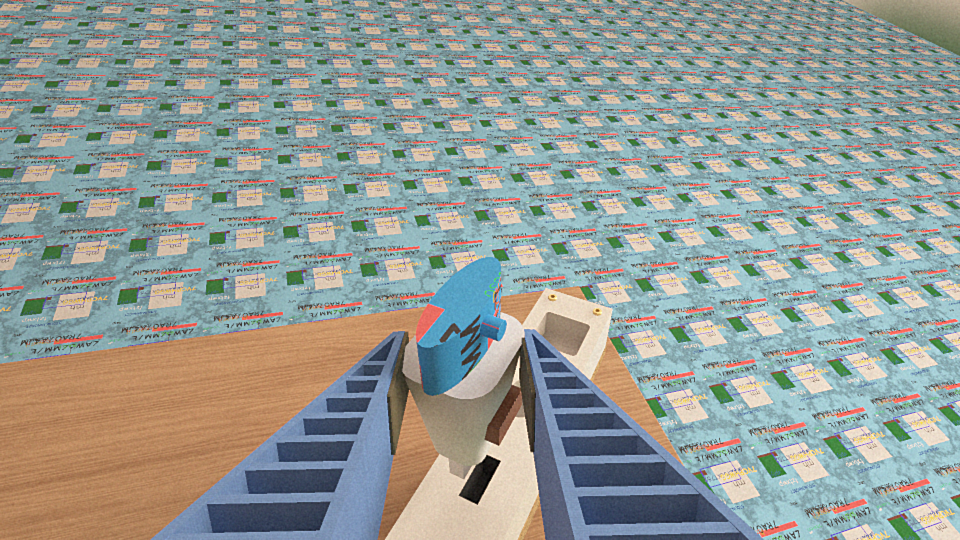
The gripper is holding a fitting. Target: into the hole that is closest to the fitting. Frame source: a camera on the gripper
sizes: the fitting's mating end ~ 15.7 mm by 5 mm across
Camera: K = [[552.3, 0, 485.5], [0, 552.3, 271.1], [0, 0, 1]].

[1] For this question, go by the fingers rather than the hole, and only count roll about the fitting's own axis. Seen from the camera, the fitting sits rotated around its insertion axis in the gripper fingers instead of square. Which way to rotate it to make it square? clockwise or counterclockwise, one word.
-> counterclockwise
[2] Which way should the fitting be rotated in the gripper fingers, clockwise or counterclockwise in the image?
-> Counterclockwise
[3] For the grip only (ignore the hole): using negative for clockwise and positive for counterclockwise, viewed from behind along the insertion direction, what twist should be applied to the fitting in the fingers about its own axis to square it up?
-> 27.9°
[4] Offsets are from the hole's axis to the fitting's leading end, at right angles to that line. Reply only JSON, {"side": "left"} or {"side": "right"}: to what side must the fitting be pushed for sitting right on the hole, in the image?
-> {"side": "right"}
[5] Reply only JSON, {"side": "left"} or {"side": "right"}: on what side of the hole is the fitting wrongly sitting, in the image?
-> {"side": "left"}
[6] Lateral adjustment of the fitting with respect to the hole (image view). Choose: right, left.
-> Right
